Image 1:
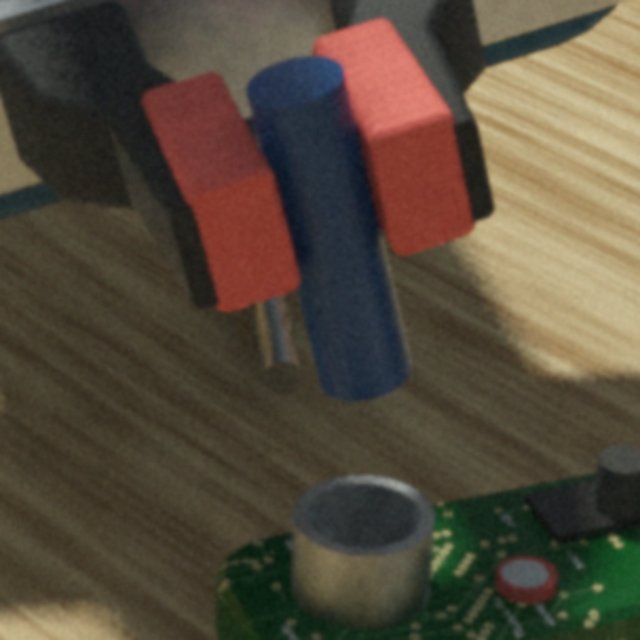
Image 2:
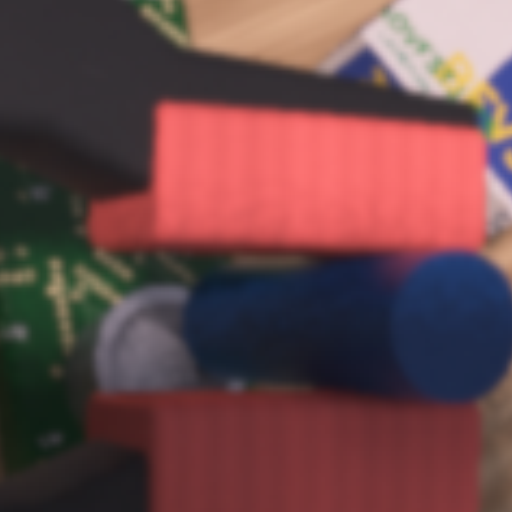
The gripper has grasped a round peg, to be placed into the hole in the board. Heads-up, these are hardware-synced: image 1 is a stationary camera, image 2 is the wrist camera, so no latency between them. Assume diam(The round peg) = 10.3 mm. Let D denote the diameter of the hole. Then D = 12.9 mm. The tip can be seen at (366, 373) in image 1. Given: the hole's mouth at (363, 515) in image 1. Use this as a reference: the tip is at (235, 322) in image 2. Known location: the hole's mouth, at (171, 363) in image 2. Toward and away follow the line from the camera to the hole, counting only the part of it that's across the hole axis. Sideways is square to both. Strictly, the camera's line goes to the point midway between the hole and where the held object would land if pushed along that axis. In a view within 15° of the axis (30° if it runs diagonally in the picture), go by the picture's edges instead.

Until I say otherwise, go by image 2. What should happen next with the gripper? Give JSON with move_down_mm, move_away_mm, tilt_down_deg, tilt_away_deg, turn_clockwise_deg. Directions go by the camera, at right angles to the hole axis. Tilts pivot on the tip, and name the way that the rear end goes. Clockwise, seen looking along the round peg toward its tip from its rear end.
{"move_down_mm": 0.4, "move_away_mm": 1.0, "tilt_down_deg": -12, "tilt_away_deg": 7, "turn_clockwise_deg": 0}
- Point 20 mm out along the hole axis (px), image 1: (370, 363)
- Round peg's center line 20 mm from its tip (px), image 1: (329, 220)
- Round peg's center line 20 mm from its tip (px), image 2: (340, 324)
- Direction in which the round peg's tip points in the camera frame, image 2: [-0.48, -0.07, 0.87]
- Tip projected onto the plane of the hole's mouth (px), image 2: (162, 364)
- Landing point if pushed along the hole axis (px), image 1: (360, 509)
